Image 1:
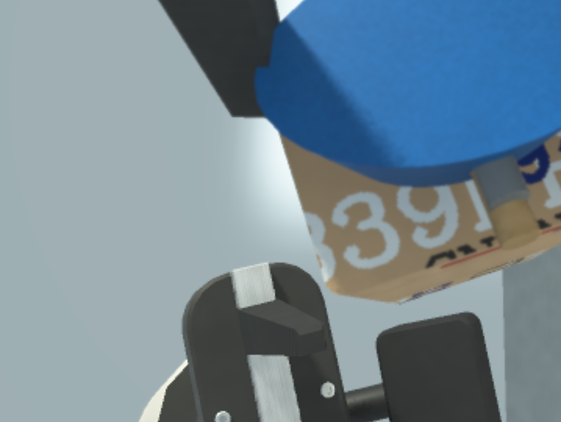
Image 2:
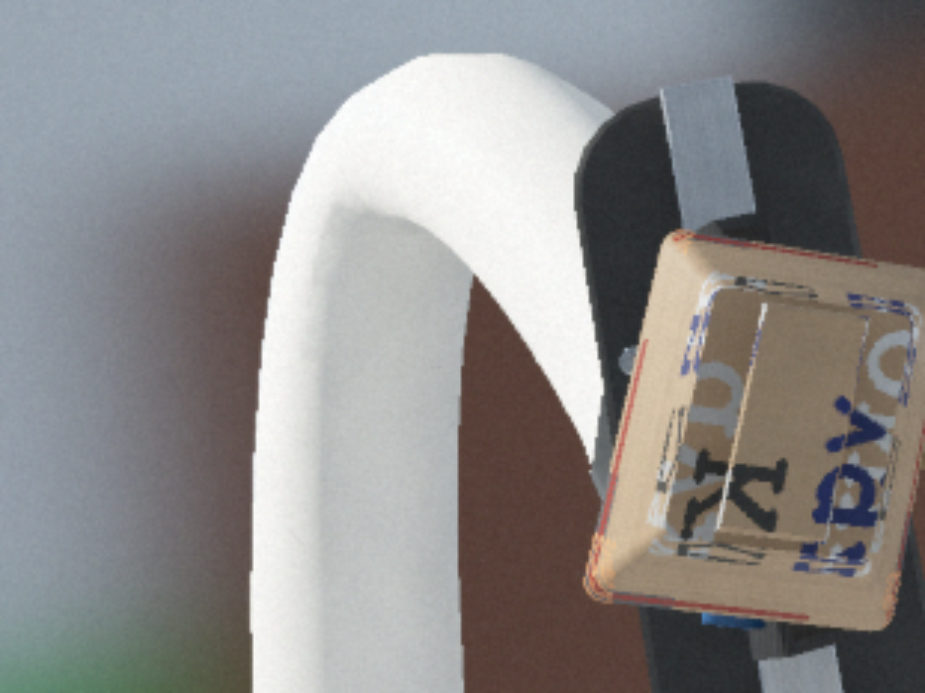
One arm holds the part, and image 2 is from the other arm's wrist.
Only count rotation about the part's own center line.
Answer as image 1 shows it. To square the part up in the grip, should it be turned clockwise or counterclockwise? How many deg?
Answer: 21.6 deg clockwise
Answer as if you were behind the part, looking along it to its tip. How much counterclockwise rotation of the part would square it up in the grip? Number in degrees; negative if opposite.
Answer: -21.6
